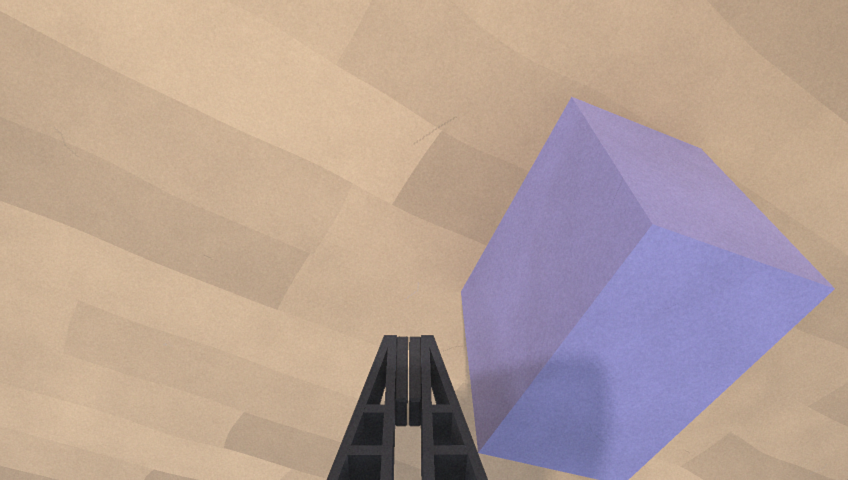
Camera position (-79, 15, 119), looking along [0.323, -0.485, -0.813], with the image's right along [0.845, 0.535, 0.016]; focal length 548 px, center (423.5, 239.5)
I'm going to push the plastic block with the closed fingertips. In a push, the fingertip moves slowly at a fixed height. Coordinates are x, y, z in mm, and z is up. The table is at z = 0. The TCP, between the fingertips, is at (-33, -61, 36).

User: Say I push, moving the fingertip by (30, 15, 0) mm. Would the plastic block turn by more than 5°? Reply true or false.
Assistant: true

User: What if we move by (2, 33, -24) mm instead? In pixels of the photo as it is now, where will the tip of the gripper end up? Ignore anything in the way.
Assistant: (494, 183)

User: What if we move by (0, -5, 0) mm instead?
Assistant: (396, 362)

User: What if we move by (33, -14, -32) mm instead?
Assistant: (477, 338)

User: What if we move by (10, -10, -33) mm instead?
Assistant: (422, 296)

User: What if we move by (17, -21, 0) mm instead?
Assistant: (423, 423)

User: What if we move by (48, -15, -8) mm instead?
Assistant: (530, 426)

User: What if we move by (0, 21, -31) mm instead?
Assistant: (453, 206)
